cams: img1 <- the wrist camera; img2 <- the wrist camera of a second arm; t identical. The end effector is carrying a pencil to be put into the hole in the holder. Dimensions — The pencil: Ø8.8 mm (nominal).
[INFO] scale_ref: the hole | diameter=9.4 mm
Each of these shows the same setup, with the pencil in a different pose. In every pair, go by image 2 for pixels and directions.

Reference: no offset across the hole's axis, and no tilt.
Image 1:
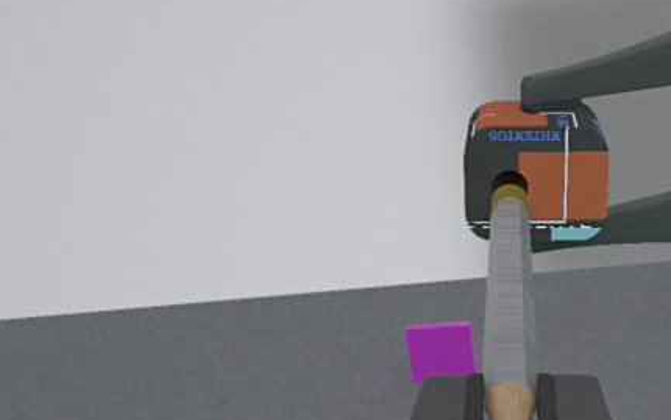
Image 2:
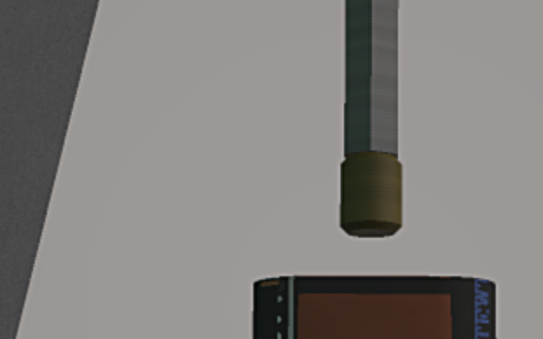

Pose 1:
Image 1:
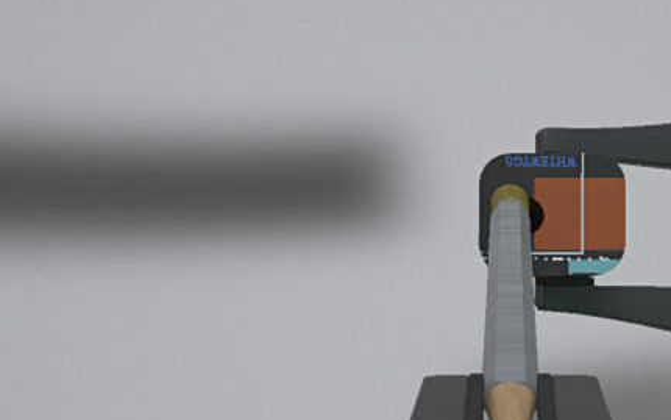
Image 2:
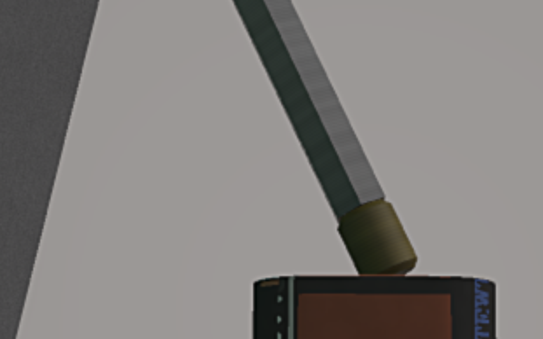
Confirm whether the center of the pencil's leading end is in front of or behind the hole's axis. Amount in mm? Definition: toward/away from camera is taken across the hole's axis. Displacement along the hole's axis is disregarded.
behind, 4 mm

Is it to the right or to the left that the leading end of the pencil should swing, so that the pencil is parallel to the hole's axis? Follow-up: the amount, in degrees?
left, 25°

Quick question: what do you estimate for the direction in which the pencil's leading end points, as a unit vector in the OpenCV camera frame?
[0.43, 0.90, -0.10]

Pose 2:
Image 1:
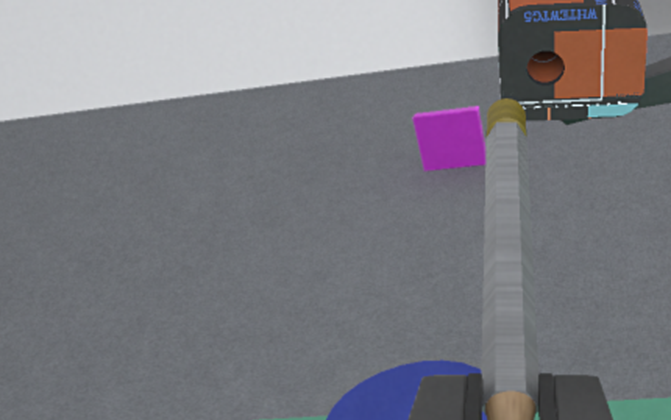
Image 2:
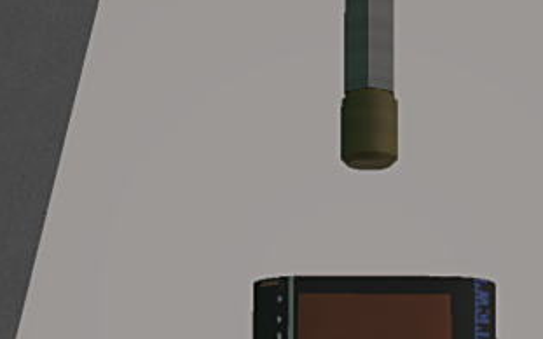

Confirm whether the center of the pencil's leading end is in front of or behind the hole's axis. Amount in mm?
behind, 10 mm

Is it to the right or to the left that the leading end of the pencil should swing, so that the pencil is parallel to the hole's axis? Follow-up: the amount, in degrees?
0°

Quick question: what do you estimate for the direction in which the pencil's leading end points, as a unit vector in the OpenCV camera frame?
[-0.01, 0.99, -0.11]

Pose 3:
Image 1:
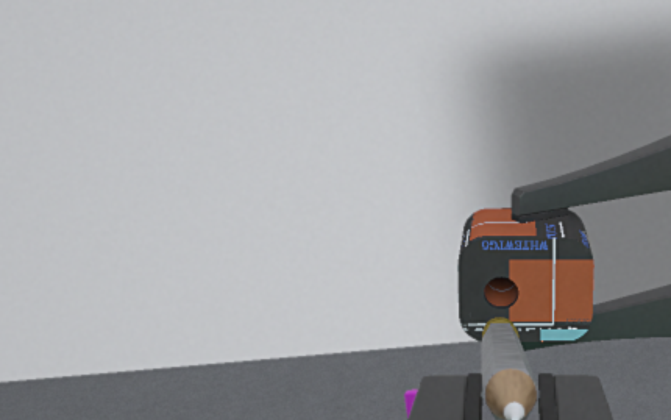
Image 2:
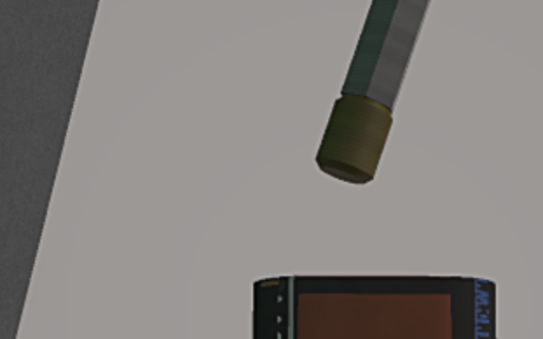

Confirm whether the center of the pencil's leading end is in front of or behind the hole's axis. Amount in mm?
0 mm

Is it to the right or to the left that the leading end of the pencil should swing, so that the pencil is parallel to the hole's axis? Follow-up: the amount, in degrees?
right, 18°

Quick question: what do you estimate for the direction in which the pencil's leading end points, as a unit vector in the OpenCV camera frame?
[-0.32, 0.95, -0.07]
